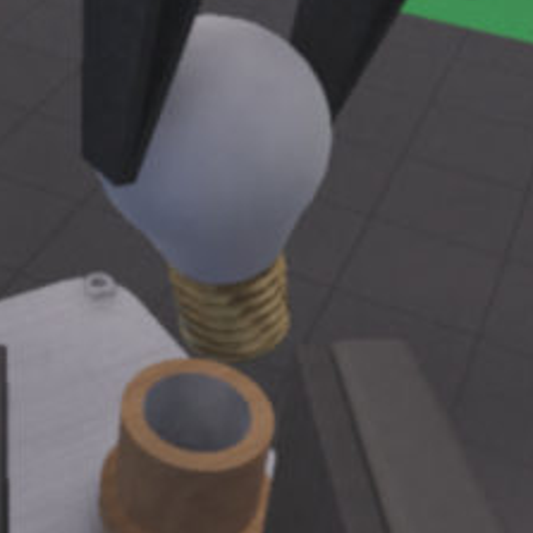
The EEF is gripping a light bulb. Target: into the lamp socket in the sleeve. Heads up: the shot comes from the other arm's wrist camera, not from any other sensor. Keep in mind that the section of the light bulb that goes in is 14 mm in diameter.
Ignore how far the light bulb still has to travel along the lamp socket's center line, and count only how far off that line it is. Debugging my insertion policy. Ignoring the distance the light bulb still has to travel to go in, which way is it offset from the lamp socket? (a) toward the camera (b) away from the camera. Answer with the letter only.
a

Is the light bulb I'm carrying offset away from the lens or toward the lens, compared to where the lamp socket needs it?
It's offset toward the lens.

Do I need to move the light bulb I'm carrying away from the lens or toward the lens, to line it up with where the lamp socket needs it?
I need to move it away from the lens.

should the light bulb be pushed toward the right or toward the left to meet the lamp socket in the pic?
toward the left

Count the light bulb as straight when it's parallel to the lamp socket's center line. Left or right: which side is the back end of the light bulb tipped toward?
Left

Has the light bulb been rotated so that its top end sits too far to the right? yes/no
no

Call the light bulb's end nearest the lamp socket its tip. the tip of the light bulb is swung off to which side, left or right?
right

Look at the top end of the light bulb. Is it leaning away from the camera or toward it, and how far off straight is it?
Toward the camera, 6 degrees
